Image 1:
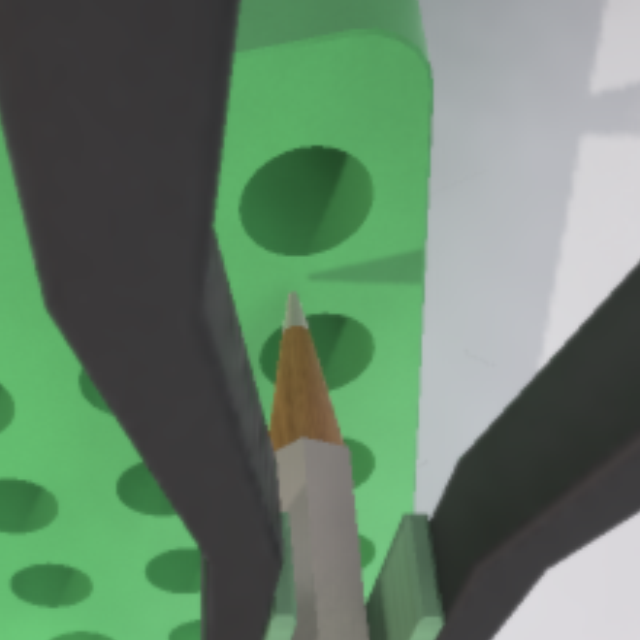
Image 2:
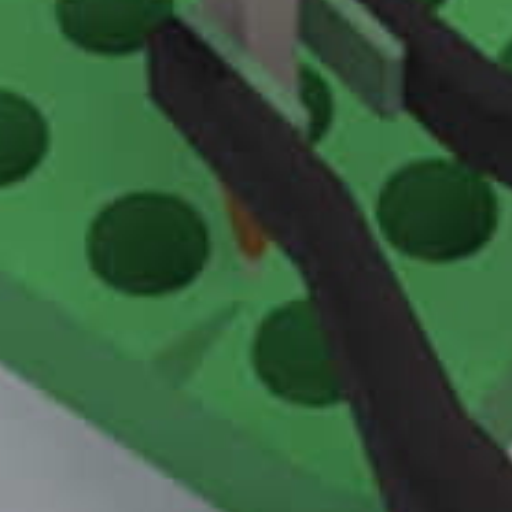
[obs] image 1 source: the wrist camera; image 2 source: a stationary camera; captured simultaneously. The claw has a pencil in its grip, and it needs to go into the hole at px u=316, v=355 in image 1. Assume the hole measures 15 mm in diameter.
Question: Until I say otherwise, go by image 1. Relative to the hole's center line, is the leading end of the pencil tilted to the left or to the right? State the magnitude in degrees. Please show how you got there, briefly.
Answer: Leading end at [292, 294]
30 mm back along its center line: [308, 499]
If it were straight, that would be at [311, 498]
The difference has a component of 2.4 px to the left
At about 9.42 px/mm, that's 2.4 / 9.42 = 0.3 mm
Its rear end leans asin(0.3 / 30) = 1° that way, so its leading end points to the right
=> 1° right

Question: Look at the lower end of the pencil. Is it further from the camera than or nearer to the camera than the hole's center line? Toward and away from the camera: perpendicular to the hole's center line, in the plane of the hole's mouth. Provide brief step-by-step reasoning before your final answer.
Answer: Image 1: leading end at [292, 294], hole at [316, 355]
Image 2: leading end at [253, 278], hole at [148, 243]
Let g be the gap along the axis, d the offset away from image 1's camera, and s the offset to the right in image 1
s ≈ -2.2 mm
In image 1 it looks -7.4 mm out along the axis: 0.74 g + 0.67 d + 0.01 s = -7.4
In image 2 it looks 12.0 mm across the axis (right is positive): -0.76 d - 0.65 s = 12.0
Solving: g = 2.6 mm, d = -13.9 mm
=> Nearer
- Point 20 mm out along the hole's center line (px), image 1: [328, 477]
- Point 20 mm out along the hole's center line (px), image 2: [141, 146]
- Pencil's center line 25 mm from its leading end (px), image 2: [252, 154]
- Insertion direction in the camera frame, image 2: [-0.04, 0.48, 0.88]
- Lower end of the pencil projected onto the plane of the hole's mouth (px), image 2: [253, 290]
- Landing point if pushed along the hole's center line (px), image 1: [291, 278]
